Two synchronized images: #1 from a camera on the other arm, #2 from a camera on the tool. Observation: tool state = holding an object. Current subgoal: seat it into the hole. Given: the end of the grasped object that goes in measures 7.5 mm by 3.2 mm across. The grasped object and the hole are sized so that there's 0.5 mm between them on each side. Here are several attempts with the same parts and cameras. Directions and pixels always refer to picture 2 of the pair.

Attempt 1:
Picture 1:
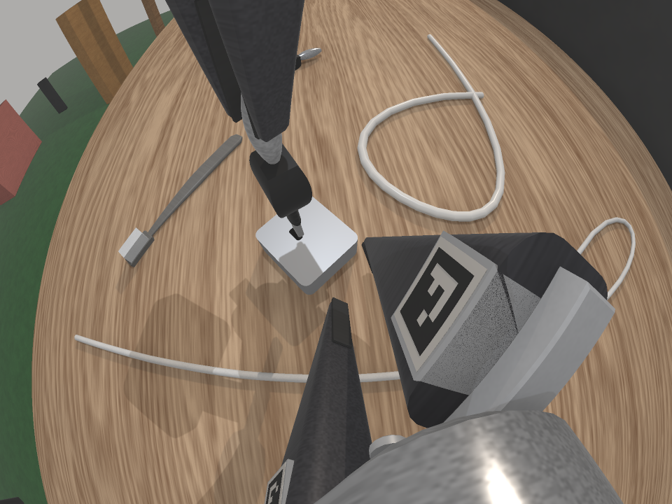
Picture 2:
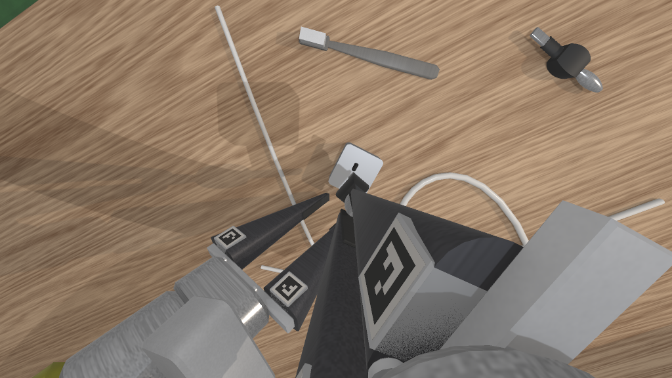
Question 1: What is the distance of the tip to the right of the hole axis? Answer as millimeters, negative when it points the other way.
-3.7
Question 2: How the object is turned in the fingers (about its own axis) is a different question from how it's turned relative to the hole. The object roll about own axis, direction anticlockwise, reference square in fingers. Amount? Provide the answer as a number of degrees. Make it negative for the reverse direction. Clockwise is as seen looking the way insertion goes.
-14
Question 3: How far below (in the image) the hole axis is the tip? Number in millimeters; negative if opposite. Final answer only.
5.0
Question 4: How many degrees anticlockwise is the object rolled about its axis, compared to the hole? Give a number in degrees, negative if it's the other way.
-13

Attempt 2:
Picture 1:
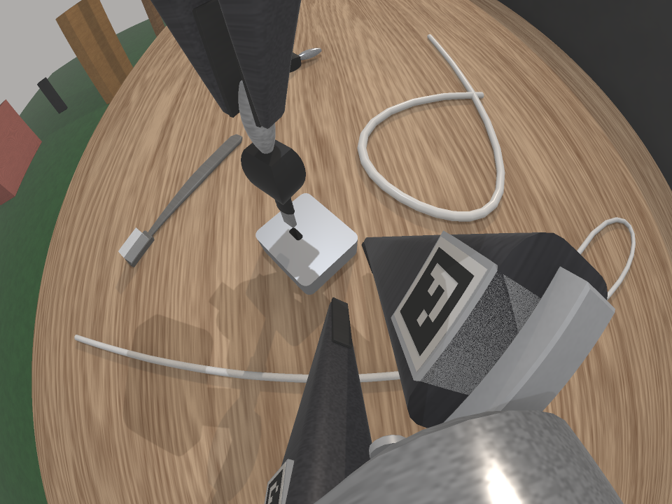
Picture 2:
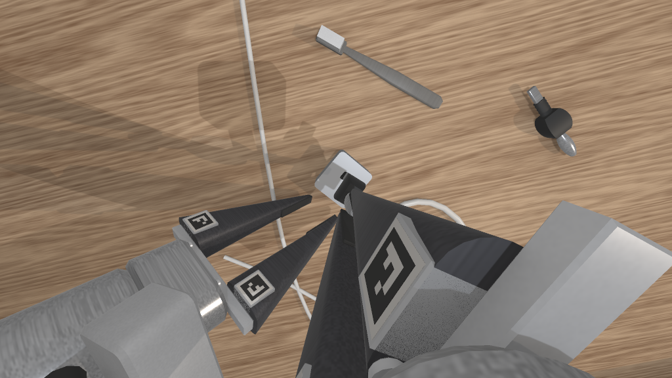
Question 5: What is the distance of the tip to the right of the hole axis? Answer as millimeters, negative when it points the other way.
1.6
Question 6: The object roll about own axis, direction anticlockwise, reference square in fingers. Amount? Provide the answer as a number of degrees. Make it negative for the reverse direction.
-6
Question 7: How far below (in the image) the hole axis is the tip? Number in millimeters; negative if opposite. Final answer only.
-1.7
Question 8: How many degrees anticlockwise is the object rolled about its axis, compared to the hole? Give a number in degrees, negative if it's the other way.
7
